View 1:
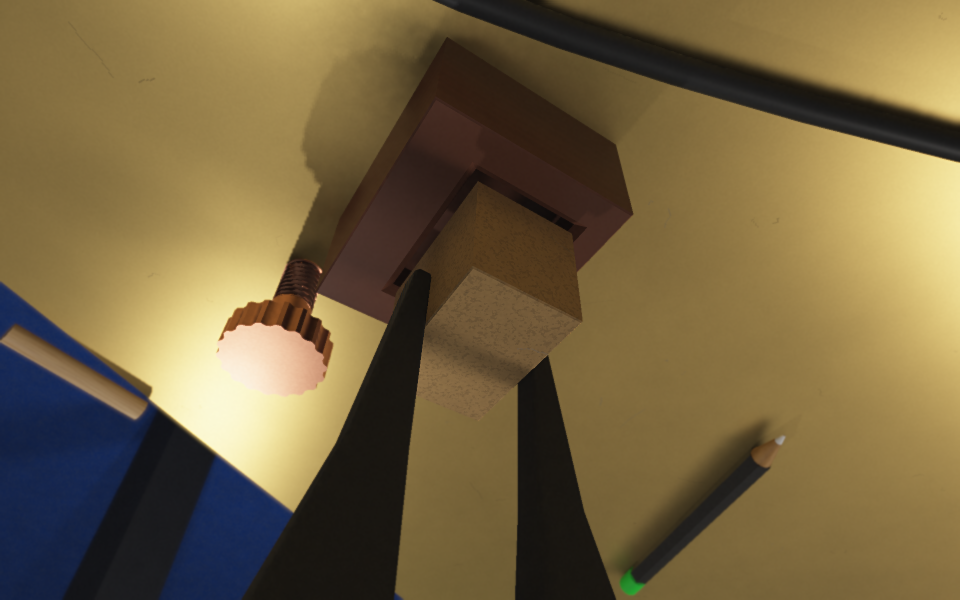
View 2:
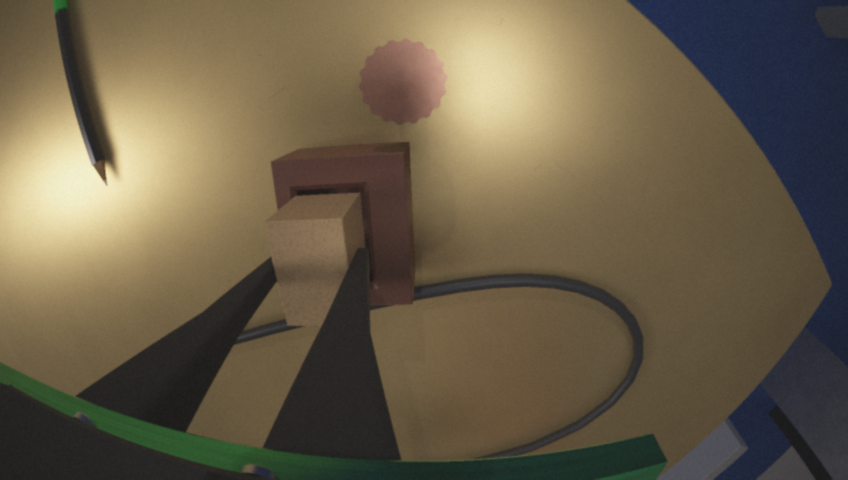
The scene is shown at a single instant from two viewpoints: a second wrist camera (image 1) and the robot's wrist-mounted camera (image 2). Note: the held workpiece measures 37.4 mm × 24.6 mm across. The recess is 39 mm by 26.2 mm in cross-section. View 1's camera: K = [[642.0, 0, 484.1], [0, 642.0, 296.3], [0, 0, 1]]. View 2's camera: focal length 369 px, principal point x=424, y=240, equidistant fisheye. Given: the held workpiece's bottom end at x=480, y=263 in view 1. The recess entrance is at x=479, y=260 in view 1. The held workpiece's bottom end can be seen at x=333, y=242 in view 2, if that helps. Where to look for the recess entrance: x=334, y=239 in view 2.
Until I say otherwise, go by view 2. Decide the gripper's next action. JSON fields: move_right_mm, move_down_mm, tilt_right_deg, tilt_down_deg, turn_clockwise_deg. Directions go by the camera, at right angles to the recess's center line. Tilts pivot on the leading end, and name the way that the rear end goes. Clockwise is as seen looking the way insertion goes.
{"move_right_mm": 0.0, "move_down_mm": -0.5, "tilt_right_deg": 0, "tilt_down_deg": 0, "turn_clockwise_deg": 0}
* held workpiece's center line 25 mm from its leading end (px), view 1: x=476, y=340
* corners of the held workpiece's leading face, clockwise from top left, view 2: x=295, y=195, x=360, y=192, x=369, y=285, x=310, y=285
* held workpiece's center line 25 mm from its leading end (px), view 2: x=314, y=272
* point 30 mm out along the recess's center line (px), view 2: x=311, y=275
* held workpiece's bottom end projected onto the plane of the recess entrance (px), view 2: x=334, y=240
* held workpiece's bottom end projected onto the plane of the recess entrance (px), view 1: x=480, y=259
